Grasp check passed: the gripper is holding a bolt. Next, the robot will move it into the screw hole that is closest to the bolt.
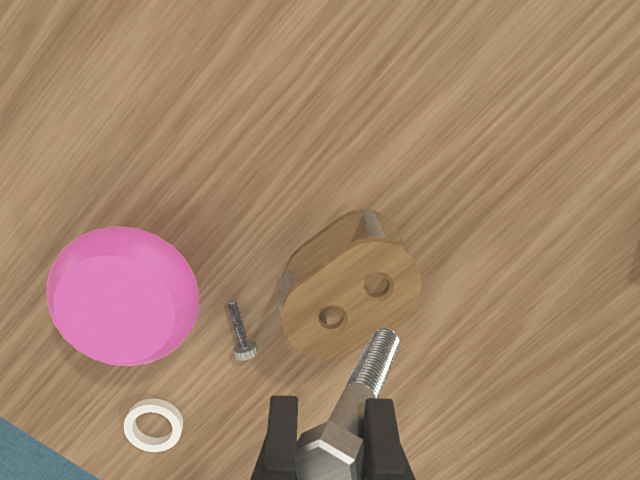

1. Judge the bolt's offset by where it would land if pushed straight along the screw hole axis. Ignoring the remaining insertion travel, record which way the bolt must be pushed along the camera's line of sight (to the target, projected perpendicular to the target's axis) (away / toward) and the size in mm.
Toward, 1.7 mm
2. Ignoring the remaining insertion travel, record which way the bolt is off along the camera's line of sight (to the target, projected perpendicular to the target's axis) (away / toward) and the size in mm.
Away, 1.7 mm
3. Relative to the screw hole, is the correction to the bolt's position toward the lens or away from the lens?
Toward the lens
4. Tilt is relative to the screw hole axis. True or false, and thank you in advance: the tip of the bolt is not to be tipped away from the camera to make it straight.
True
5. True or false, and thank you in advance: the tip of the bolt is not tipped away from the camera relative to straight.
False
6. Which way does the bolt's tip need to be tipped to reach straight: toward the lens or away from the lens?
Toward the lens, by 7°.
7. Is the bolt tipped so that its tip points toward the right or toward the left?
Its tip points toward the right.
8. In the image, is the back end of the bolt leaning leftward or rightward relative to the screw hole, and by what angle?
Leftward, 20°
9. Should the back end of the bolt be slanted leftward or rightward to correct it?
It should be slanted rightward.
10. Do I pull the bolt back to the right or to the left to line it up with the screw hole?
right
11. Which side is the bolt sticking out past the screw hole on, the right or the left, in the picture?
left
